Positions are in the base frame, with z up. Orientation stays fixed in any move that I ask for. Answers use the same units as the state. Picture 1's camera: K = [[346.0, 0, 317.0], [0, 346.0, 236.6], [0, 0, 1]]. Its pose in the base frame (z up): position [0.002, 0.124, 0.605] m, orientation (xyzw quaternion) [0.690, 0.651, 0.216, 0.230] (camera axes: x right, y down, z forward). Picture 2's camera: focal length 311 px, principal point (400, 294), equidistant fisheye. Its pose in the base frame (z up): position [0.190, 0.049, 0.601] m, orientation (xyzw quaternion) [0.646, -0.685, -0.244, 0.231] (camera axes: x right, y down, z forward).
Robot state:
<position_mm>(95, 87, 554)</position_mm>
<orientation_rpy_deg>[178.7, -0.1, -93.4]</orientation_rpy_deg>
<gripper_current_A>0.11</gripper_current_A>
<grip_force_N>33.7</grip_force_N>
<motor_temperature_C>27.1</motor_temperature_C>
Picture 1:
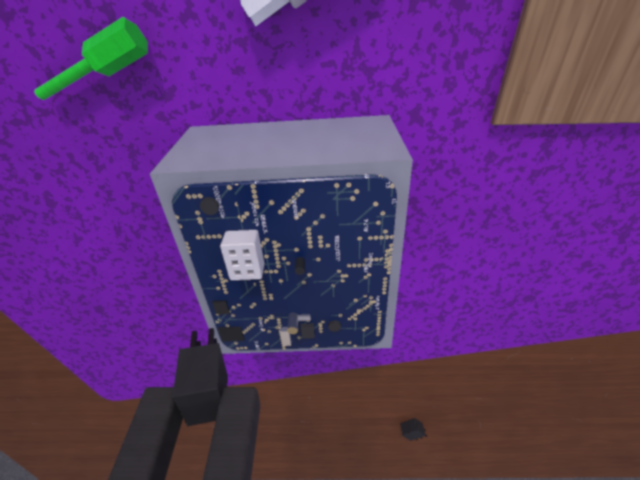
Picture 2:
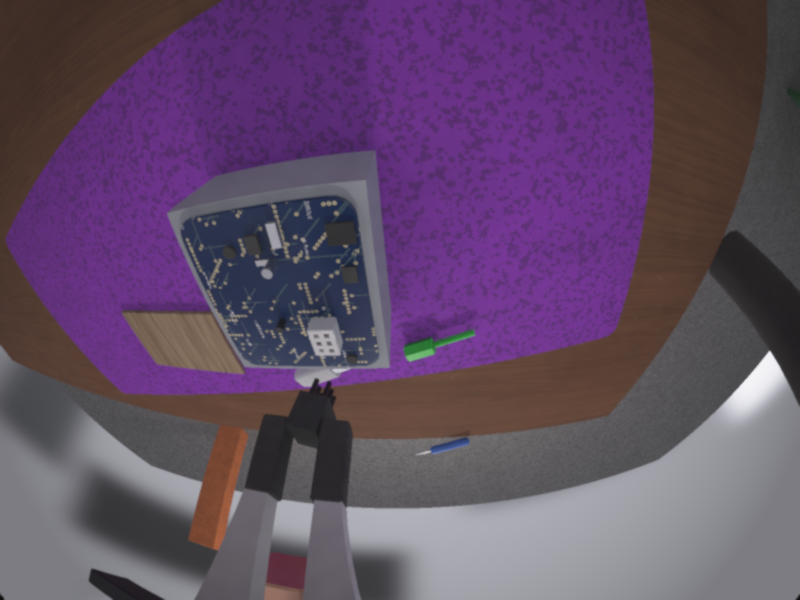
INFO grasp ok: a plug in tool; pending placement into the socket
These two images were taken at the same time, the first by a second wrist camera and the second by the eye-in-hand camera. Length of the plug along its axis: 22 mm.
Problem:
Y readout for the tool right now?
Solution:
87 mm

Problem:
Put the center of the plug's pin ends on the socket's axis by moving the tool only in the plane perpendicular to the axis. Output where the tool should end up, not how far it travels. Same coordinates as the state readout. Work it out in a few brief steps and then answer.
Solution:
Now at (95, 87, 554)
Move by (-7, 7, 0)
x: 95 - 7 = 88
y: 87 + 7 = 94
z: 554 + 0 = 554
So: (88, 94, 554)
